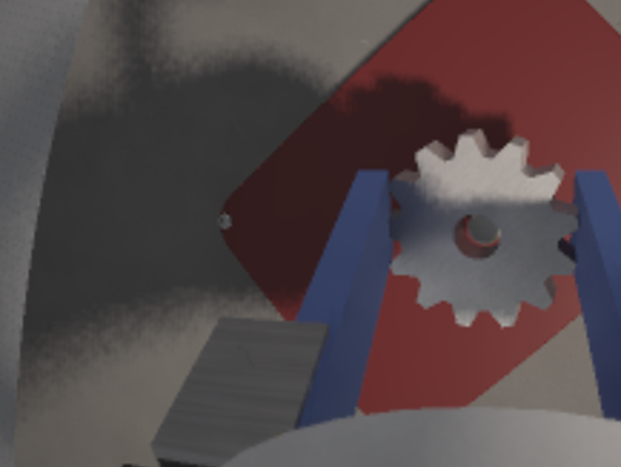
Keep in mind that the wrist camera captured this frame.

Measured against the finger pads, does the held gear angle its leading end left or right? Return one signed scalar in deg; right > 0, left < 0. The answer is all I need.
13
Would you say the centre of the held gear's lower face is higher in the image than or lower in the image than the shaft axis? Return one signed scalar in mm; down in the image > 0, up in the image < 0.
-1.4
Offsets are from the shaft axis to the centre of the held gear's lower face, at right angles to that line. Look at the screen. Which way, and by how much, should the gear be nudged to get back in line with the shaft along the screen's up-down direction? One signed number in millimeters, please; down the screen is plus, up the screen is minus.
+1.4 mm
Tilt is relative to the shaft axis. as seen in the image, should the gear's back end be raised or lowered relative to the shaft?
it should be raised.
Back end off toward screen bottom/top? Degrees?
Toward screen bottom, 15°
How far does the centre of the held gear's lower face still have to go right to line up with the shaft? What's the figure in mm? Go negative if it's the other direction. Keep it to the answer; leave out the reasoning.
-1.5
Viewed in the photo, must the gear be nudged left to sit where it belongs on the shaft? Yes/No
Yes
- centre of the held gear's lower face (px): (484, 225)
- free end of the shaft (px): (484, 227)
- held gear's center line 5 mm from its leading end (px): (479, 232)
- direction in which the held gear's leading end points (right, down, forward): [0.28, -0.21, 0.94]
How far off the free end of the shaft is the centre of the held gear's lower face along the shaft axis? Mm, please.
Unclear when looking along the axis: about 4 to 21 mm. A side view would settle it.
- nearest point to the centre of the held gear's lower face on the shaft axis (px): (477, 231)
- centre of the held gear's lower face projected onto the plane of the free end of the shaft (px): (490, 222)
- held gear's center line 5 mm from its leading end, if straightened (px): (481, 226)
